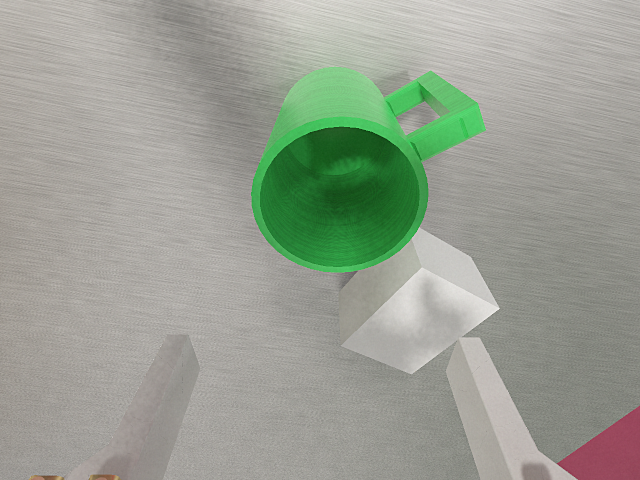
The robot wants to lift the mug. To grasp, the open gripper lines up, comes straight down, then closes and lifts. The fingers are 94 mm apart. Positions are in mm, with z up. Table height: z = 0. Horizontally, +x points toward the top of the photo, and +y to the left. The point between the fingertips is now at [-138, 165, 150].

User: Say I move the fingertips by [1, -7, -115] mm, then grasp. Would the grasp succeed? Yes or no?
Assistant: No

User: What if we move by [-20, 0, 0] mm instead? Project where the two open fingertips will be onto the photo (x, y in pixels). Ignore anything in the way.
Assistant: [205, 383] and [440, 385]

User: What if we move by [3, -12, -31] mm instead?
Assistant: [243, 288] and [460, 290]

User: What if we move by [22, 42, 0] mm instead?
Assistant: [53, 310] and [337, 312]

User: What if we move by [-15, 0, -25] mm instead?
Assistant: [219, 326] and [427, 329]

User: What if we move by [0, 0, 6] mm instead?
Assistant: [189, 367] and [456, 370]

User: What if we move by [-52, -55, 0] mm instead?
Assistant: [340, 423] and [548, 426]

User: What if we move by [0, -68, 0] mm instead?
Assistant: [380, 354] and [639, 357]
